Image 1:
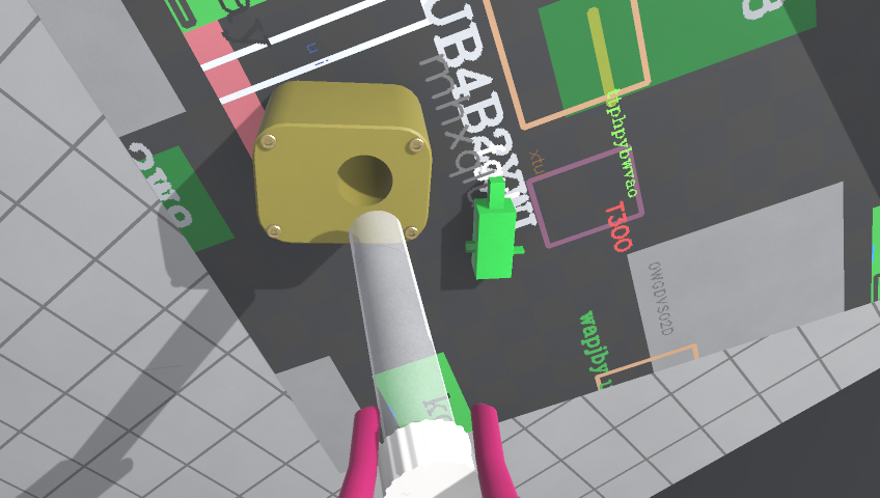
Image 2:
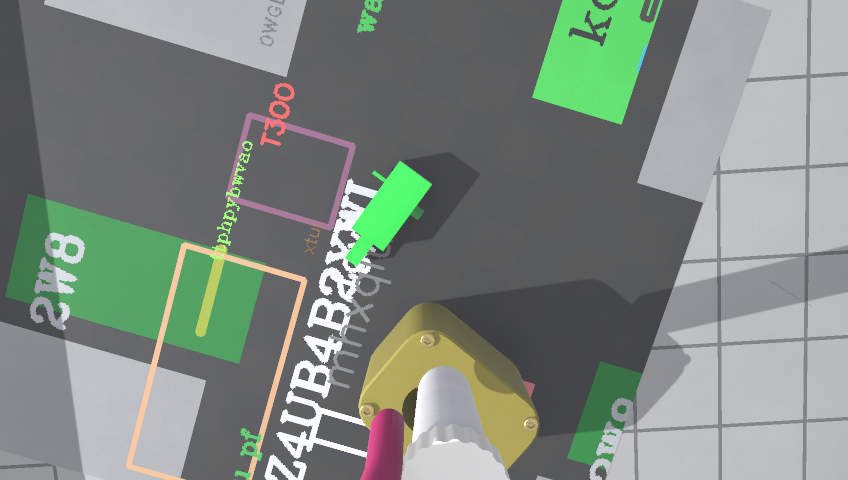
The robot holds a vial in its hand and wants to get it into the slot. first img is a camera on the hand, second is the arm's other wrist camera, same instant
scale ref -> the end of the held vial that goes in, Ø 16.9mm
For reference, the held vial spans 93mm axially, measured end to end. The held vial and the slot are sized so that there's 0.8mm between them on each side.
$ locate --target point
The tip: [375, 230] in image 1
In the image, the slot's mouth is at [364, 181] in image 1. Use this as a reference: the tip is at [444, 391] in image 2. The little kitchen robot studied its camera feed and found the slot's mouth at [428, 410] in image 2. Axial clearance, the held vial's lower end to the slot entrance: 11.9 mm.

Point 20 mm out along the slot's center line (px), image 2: [429, 435]
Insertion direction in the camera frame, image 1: [-0.10, -0.52, 0.85]
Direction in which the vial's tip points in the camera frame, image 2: [0.02, 0.03, 1.00]
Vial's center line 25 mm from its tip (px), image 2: [445, 409]
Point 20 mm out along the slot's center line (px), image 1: [365, 210]
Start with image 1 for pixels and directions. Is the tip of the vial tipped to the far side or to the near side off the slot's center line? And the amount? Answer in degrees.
6.9 degrees to the near side
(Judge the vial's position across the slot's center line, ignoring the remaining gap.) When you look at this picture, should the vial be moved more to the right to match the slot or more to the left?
left
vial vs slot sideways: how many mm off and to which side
3 mm, right
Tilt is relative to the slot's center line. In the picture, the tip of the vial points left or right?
left
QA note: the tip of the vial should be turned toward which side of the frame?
Right
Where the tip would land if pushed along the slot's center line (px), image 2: [443, 379]
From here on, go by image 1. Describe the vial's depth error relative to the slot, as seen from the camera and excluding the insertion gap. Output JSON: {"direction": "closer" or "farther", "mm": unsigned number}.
{"direction": "farther", "mm": 12}
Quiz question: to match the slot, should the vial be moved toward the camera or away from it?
Toward it
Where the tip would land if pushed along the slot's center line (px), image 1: [374, 212]
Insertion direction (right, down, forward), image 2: [0.01, -0.12, 0.99]
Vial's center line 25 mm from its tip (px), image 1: [386, 281]
